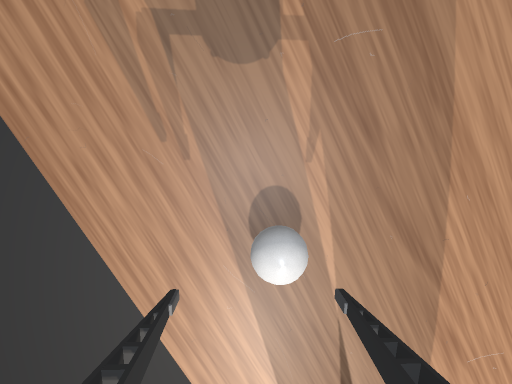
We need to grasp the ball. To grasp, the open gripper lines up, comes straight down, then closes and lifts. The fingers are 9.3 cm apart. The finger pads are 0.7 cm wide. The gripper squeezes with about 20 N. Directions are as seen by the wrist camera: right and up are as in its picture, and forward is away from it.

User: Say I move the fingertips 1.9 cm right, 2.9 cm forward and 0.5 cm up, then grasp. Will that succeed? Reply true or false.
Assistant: false

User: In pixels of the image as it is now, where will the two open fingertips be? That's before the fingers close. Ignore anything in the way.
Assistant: [218, 269] and [346, 269]

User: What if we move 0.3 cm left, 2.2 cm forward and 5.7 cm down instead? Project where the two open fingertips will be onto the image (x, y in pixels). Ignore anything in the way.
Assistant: [185, 363] and [319, 361]

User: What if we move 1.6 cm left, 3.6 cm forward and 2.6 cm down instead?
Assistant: [173, 307] and [297, 305]

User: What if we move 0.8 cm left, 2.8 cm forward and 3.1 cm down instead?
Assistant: [181, 320] and [310, 318]

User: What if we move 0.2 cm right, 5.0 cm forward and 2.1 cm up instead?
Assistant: [202, 240] and [316, 241]

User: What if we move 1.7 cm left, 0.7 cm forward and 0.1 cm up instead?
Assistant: [156, 288] and [304, 287]

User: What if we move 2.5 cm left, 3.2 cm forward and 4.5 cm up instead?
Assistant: [159, 212] and [286, 213]

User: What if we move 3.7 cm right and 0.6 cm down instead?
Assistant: [242, 303] and [396, 302]

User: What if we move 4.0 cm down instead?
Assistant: [179, 362] and [334, 359]
